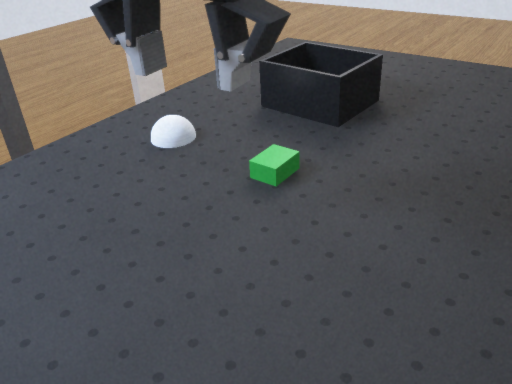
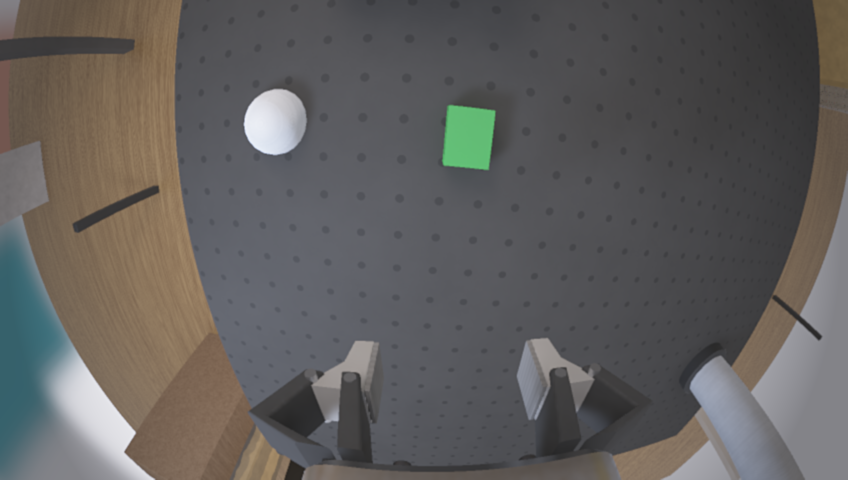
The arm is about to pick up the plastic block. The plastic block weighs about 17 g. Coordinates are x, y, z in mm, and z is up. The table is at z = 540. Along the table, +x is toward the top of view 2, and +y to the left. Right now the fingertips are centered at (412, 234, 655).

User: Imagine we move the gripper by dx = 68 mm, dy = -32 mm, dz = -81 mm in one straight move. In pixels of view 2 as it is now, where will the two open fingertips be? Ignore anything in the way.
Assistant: (451, 166) and (551, 169)

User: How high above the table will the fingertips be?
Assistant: 34 mm

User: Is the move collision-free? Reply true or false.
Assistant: true

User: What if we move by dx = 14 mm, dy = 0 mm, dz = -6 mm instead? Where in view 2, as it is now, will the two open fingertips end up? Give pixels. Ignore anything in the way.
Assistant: (381, 329) and (523, 327)

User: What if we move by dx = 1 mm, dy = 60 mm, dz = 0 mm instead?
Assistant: (259, 347) and (383, 358)

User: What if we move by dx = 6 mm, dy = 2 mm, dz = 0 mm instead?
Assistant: (377, 350) and (520, 348)

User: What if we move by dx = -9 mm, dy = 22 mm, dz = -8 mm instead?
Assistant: (339, 358) and (467, 361)
